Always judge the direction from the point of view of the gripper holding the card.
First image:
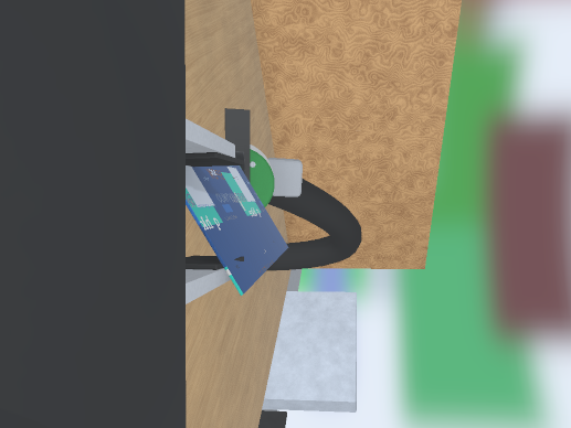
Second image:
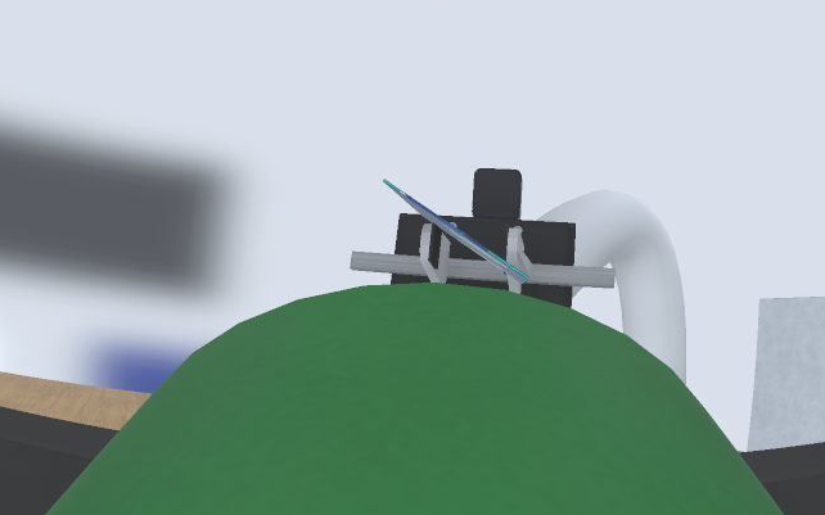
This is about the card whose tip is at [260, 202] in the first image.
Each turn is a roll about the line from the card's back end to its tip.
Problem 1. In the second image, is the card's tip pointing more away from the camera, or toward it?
Toward
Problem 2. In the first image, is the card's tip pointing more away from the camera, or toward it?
Away
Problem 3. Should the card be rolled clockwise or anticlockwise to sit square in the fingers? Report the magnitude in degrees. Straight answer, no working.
30 deg clockwise
